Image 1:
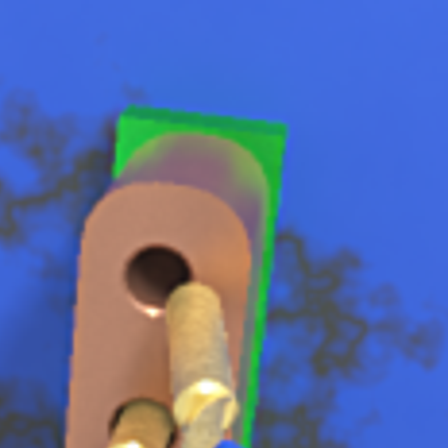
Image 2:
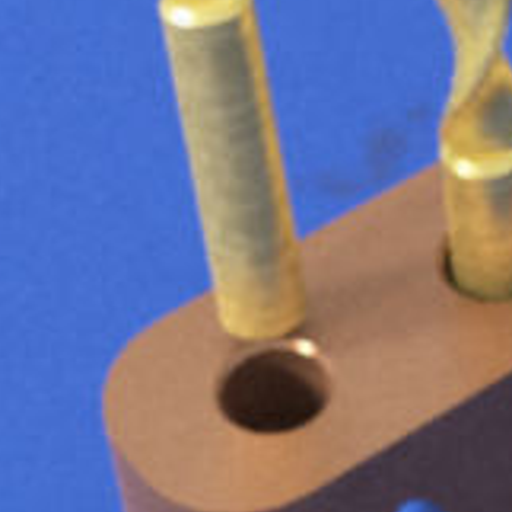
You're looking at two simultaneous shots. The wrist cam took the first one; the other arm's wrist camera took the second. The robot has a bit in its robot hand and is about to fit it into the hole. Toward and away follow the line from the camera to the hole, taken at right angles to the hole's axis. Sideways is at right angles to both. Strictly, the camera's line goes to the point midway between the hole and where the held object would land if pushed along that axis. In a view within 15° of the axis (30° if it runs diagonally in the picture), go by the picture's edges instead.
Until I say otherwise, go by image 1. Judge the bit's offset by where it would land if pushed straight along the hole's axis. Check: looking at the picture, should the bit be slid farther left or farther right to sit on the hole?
Farther left

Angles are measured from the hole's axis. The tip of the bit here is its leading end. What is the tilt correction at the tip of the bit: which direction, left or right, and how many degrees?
Right, 10°

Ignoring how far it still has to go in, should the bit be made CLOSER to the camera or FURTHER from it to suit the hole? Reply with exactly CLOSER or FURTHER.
CLOSER

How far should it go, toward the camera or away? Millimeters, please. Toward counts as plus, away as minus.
+1.1 mm

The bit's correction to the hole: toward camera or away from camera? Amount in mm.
Toward camera, 1.1 mm.
